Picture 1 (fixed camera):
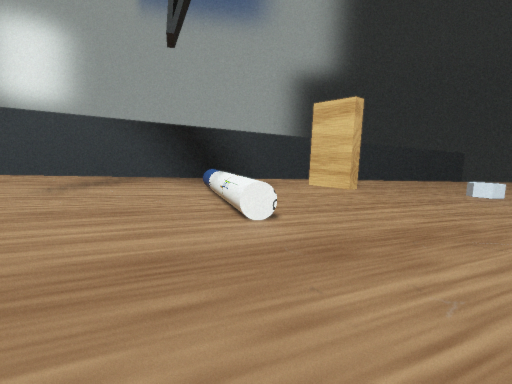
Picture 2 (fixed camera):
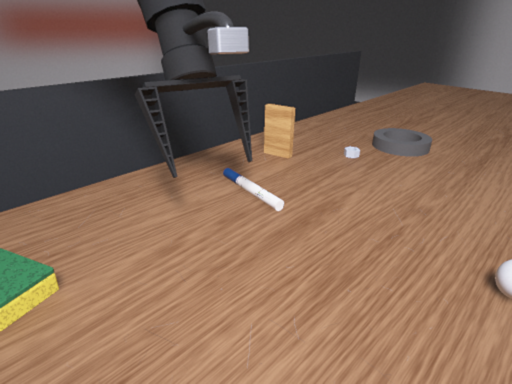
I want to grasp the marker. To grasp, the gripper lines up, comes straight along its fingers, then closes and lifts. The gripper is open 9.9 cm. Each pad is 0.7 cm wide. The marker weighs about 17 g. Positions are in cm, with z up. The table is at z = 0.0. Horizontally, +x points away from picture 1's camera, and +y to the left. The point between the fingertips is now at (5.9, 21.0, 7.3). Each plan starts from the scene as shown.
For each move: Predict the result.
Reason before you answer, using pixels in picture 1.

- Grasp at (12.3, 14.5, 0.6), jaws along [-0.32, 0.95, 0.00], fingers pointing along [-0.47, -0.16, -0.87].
Open fingertips: (132, 188) and (289, 190)
Their height above the table: 0.6 cm
Way in: clear.
The fingers overlap it by 1.4 cm from their tips.
Width at the pads: 1.5 cm
Once gripped, the pads press on it head-on.
Weight: about 17 g
Center of mass: (227, 185)
The pads can hold that.
Answer: It's held firmly, and lifts cleanly.

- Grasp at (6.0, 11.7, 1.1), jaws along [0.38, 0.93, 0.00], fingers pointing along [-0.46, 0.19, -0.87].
Open fingertips: (169, 184) and (401, 205)
Their height above the table: 1.1 cm
Way in: clear.
The fingers overlap it by 0.8 cm from their tips.
They meet a corner or a slope.
That's too steep for friction to hold.
Answer: It slips out as the fingers close.

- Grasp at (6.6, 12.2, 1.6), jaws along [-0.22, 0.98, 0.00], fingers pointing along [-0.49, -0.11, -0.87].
Open fingertips: (131, 177) and (358, 184)
Their height above the table: 1.6 cm
Way in: clear.
The fingers overlap it by 0.2 cm from their tips.
They meet a corner or a slope.
That's too steep for friction to hold.
Answer: It slips out of the fingers as they lift.
